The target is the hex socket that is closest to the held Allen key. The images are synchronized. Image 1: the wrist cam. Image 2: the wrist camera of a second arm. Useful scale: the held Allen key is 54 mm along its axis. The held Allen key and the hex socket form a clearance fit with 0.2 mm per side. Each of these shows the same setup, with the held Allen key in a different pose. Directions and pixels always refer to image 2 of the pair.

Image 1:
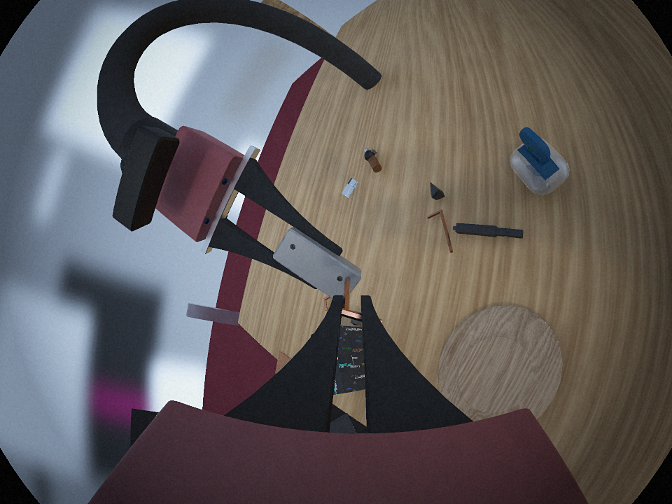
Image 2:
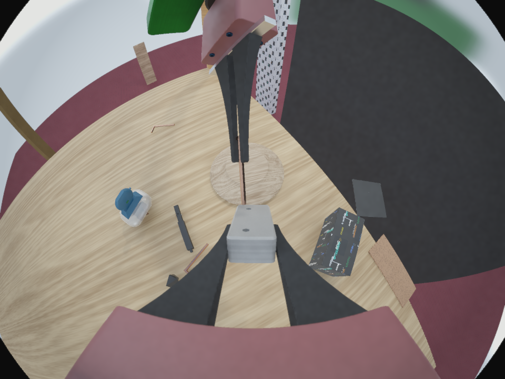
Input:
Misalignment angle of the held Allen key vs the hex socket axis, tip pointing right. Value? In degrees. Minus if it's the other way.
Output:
+3
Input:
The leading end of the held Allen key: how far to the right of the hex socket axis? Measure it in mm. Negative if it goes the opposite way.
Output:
-3.7
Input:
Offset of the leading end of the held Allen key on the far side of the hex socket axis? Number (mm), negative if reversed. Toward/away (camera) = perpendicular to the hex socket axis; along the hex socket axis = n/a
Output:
+4.3
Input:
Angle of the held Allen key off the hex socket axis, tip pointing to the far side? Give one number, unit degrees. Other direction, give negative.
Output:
-1
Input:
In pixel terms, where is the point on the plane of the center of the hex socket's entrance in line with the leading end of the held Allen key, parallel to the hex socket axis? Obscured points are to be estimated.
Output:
[243, 207]

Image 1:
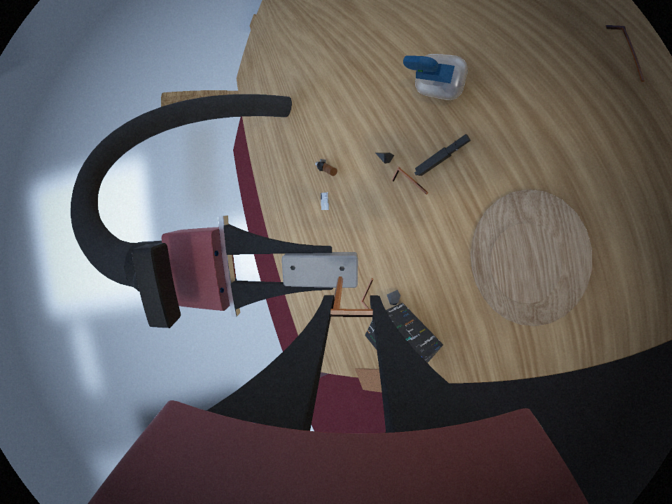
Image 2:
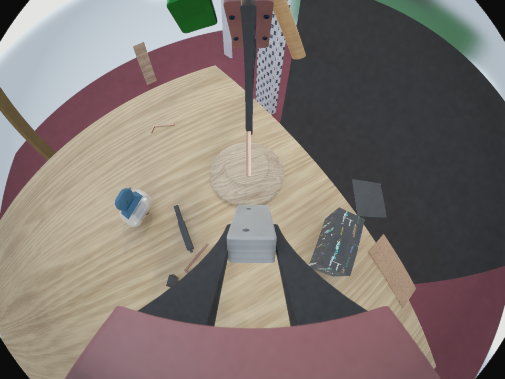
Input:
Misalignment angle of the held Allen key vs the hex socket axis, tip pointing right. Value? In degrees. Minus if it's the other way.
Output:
0
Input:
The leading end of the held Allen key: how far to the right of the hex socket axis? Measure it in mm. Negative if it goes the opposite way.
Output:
0.0
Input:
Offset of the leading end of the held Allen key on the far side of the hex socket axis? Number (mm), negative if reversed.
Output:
0.0
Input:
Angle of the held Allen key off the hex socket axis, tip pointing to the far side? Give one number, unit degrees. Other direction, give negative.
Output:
0
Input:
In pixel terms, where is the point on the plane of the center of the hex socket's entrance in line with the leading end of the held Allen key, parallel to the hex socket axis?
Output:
[248, 208]

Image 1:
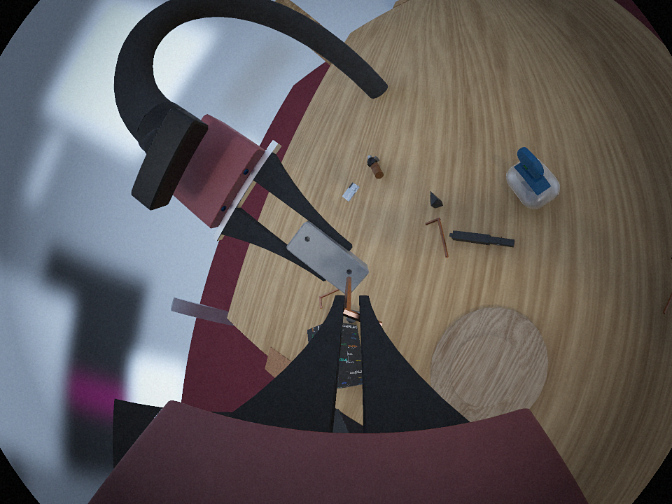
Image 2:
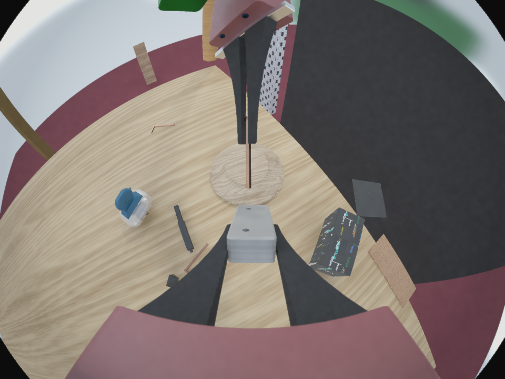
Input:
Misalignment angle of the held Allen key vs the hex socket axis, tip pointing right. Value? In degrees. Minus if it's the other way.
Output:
0
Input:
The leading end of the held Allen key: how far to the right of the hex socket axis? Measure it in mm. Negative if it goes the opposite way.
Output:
0.0
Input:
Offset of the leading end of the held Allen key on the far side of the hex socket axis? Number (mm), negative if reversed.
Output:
+0.1
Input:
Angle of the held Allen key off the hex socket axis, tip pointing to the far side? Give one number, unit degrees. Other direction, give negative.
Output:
0
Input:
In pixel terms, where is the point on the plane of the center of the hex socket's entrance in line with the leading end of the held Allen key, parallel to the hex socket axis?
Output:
[248, 208]

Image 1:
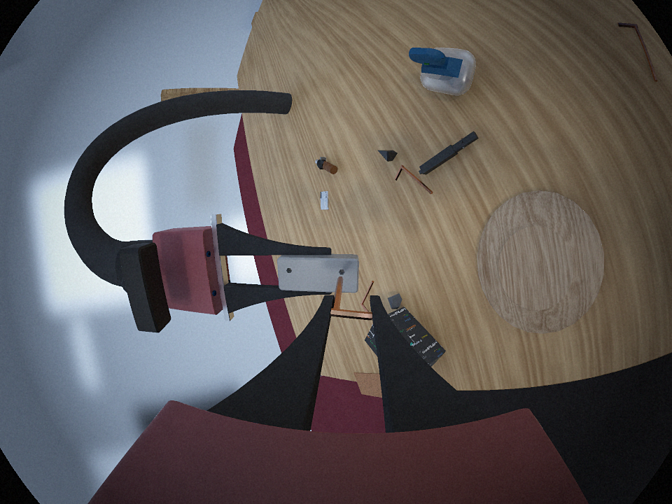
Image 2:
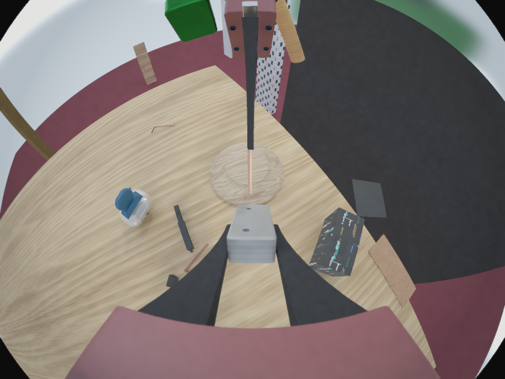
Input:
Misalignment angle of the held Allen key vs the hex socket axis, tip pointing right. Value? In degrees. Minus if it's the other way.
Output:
0
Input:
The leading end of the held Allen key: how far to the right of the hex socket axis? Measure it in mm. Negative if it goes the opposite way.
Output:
+1.2
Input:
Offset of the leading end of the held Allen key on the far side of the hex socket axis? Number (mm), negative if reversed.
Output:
-0.4
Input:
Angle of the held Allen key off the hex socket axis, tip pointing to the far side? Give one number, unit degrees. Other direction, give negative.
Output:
0
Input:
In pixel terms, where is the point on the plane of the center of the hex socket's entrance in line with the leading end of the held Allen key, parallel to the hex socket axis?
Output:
[250, 209]

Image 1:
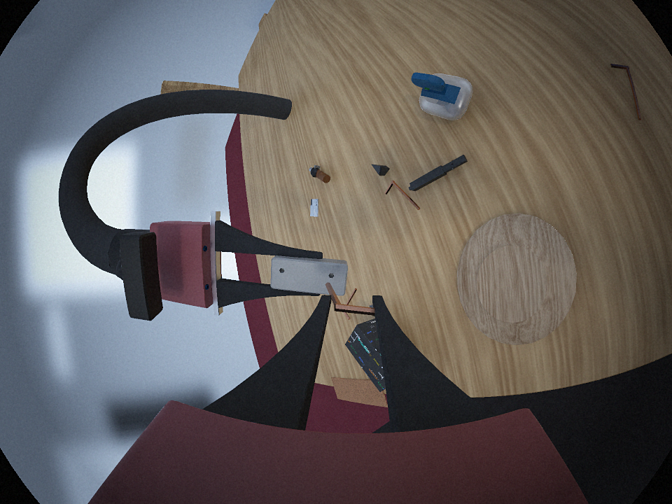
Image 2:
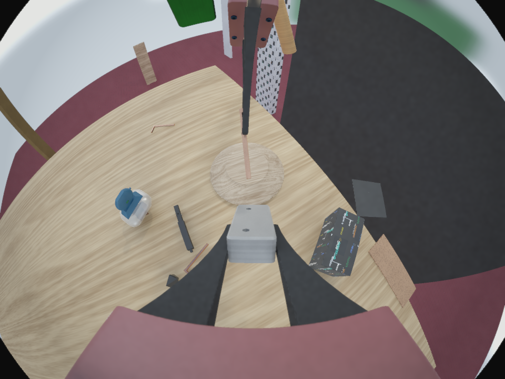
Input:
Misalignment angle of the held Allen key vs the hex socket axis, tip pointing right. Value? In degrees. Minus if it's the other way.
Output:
+6
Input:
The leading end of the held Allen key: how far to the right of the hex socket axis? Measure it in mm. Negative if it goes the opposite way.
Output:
+0.1
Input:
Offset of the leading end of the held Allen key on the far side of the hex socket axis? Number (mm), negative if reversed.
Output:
-1.7
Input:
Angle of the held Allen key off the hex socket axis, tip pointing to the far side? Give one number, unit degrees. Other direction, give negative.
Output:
-8
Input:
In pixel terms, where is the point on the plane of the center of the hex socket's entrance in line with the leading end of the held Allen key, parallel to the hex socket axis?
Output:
[248, 209]
